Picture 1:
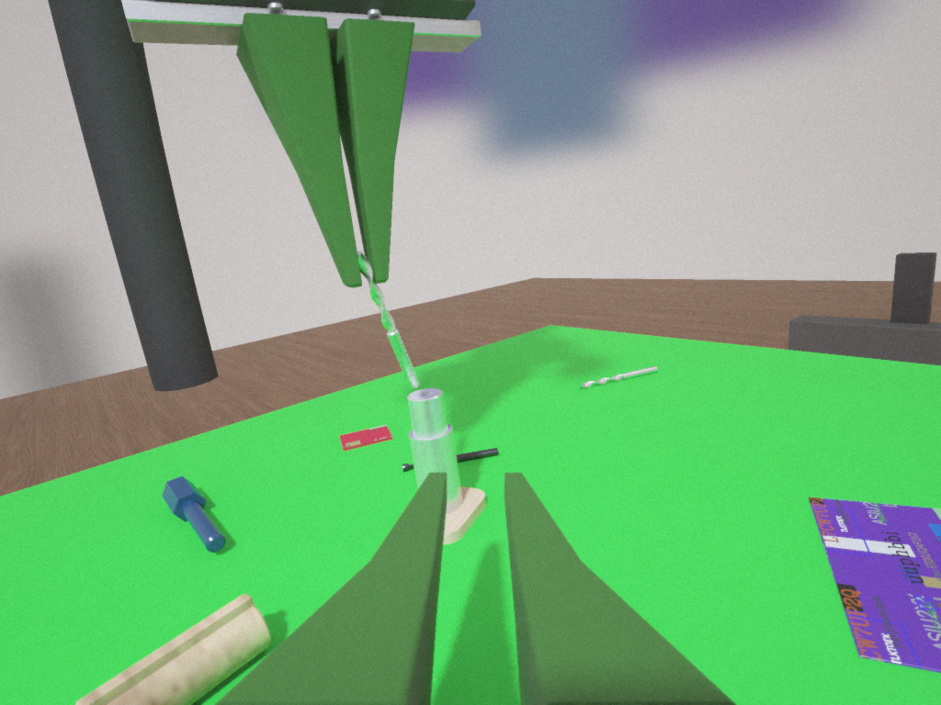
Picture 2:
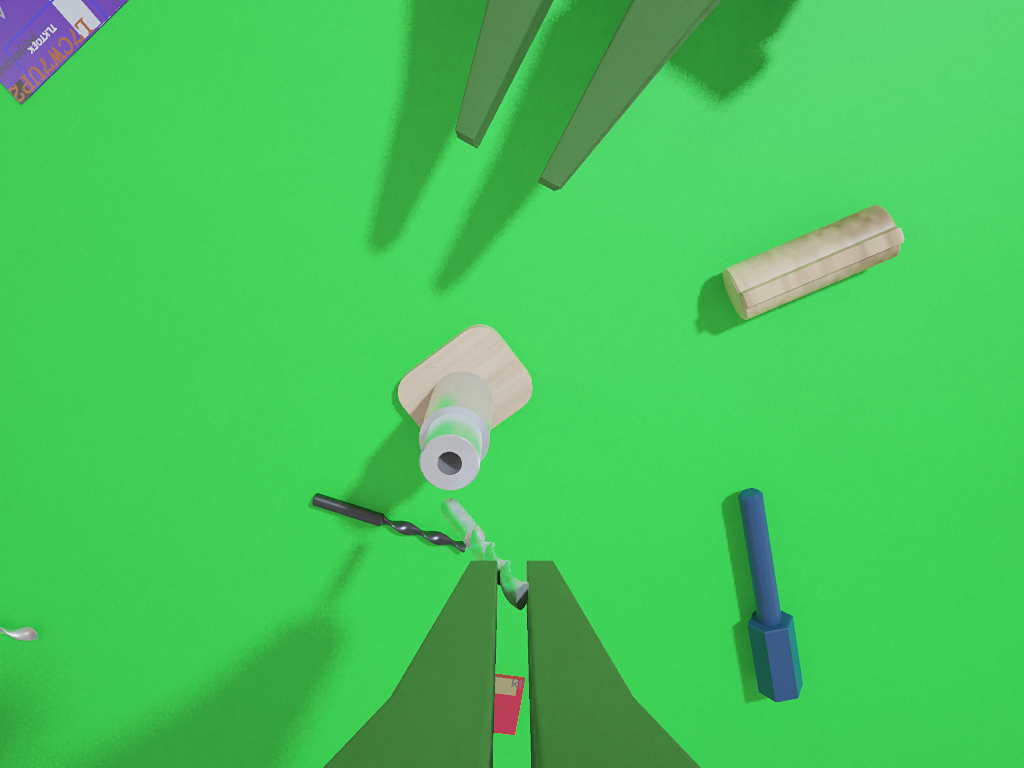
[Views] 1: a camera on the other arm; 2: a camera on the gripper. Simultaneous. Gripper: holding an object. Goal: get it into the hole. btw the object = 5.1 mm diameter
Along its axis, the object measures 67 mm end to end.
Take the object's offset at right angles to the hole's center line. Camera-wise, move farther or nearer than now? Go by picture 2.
Nearer
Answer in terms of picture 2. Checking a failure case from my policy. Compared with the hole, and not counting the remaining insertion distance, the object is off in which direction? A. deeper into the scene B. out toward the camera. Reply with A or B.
A
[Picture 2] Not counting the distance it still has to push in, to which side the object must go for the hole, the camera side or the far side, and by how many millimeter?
To the camera side, 11.8 mm.
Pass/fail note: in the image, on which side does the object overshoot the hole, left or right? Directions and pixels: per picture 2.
Right
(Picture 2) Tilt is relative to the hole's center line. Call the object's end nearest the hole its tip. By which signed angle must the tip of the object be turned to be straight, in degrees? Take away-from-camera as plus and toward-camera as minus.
-13°
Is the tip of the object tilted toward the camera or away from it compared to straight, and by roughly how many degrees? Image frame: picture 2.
Away from the camera, 13°
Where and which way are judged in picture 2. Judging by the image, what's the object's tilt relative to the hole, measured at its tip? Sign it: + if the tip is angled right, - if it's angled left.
-14°
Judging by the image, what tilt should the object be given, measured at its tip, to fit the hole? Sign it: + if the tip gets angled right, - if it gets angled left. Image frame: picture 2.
14°
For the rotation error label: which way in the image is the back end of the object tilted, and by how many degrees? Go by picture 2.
Right, 14°
